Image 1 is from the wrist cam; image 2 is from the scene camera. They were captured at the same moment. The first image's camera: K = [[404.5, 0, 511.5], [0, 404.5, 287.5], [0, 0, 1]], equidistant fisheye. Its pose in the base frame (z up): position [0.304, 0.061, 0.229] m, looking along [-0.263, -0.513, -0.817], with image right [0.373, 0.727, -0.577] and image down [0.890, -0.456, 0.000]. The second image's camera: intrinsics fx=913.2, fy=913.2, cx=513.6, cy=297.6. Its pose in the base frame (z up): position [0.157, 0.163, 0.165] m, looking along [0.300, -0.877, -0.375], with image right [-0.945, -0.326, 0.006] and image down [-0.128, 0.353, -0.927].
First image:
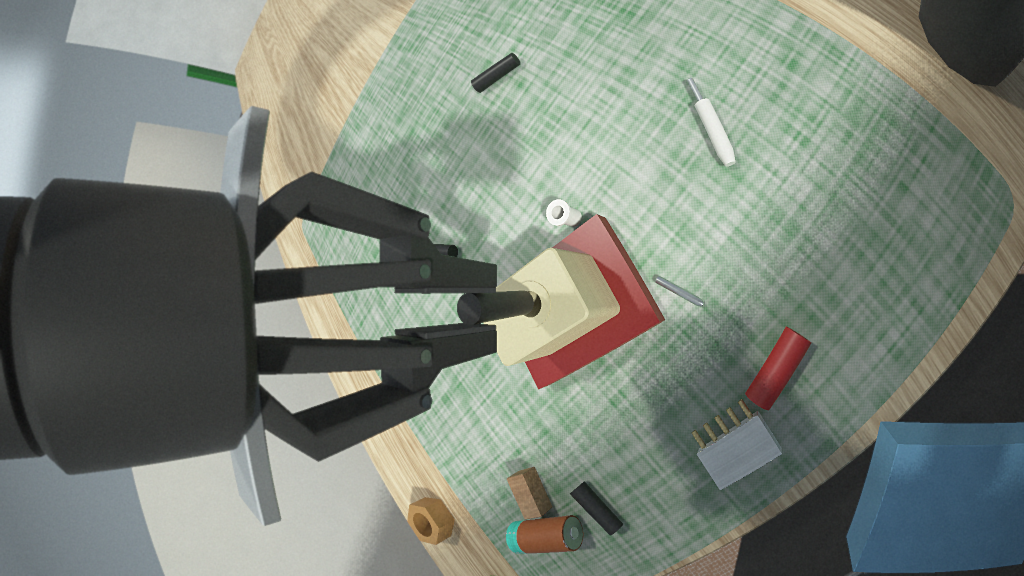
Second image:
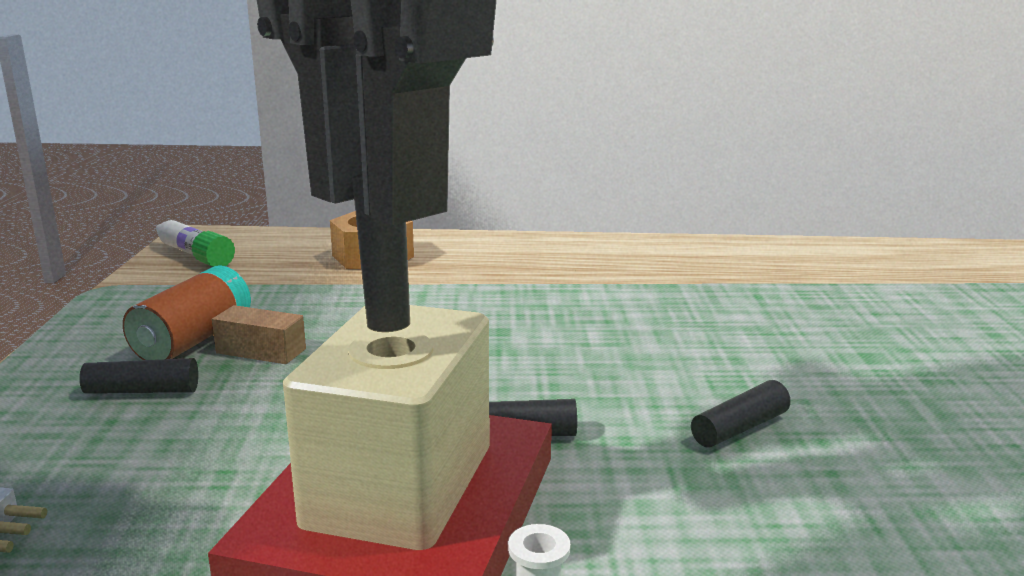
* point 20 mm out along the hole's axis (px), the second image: (387, 278)
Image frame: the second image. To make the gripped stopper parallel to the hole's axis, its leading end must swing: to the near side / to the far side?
far side
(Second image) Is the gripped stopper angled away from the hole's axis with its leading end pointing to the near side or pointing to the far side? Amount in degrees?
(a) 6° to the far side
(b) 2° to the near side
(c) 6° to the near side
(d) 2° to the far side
b
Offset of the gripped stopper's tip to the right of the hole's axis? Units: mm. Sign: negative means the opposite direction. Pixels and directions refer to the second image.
-0.3
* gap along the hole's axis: 7.5 mm
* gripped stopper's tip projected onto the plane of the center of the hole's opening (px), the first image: (531, 302)
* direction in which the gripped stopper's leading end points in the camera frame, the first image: [0.58, -0.04, 0.82]
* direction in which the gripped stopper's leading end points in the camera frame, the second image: [0.02, 0.94, 0.35]
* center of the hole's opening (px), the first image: (530, 304)
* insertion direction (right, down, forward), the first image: [0.58, 0.00, 0.82]
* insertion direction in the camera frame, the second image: [-0.01, 0.93, 0.38]
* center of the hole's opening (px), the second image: (391, 346)
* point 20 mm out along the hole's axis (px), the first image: (506, 305)
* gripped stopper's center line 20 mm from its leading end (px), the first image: (498, 305)
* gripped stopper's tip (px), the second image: (388, 324)
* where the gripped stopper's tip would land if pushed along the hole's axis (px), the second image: (390, 349)
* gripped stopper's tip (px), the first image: (523, 302)
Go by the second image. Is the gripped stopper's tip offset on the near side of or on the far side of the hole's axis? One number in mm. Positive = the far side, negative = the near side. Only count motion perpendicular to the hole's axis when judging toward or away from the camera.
-1.6
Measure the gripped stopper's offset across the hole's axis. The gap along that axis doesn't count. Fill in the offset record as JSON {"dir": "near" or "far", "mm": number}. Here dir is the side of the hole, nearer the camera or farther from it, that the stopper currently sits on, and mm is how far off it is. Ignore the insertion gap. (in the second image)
{"dir": "near", "mm": 1.6}
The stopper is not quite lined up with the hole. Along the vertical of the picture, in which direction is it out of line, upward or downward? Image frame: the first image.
Upward
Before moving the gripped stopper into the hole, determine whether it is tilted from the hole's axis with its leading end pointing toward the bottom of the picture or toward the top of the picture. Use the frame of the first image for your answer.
up
